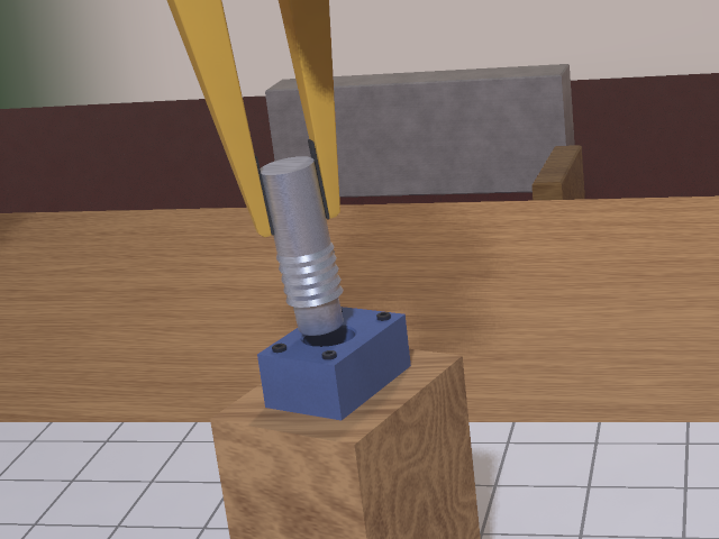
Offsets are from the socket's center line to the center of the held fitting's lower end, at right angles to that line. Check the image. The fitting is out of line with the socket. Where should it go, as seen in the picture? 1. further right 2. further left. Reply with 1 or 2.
1

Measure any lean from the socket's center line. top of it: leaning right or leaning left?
left

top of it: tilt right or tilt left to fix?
right

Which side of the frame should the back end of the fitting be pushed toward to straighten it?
Right
